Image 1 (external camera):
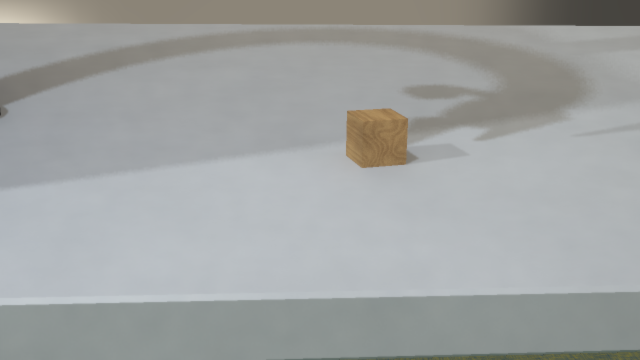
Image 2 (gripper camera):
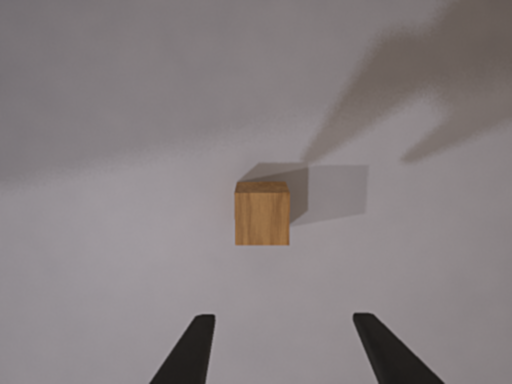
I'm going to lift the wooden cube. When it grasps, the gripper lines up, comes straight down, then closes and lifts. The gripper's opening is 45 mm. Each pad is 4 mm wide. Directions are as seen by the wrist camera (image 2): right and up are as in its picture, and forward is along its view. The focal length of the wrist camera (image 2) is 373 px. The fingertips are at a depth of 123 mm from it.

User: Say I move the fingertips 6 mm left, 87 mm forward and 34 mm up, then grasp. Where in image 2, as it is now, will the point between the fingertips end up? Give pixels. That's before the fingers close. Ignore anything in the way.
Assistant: (261, 204)

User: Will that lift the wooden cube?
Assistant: Yes
